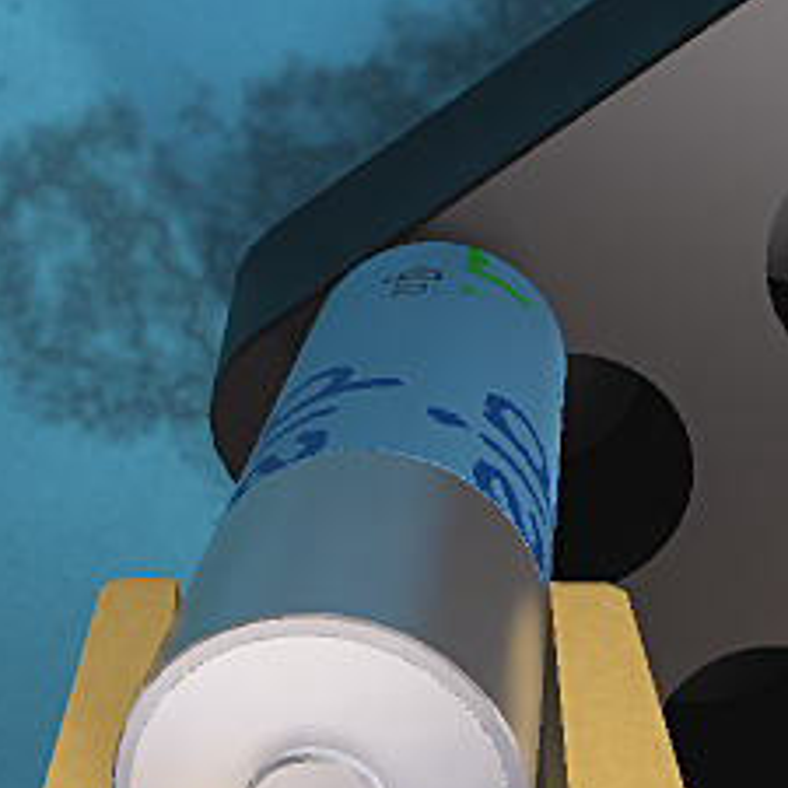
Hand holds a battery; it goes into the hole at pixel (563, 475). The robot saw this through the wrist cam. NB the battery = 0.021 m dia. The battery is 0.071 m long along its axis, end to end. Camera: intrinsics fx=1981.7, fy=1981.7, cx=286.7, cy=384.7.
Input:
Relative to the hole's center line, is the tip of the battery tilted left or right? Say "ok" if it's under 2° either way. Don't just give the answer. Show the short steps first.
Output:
Tip at [436, 364]
50 mm back along its center line: [365, 631]
If it were straight, that would be at [473, 628]
The difference has a component of 106.4 px left
At about 17.11 px/mm, that's 106.4 / 17.11 = 6.2 mm
Its rear end leans asin(6.2 / 50) = 7° that way, so its tip points right
Answer: Right
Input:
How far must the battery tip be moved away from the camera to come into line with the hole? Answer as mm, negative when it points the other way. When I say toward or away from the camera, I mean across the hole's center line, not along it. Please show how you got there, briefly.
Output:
Tip at [436, 364], hole at [563, 475]
Gap along the axis ≈ 2.9 mm
Pushed straight in, it lands at [434, 353]
Its miss has a component of 146.6 px closer to the camera
Scale that way ≈ 11.17 px/mm
Offset = 146.6 / 11.17 = 13.1 mm
Answer: +13.1
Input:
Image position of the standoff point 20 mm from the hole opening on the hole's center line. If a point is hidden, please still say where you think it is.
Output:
[591, 571]
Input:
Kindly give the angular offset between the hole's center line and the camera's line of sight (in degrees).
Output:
22°
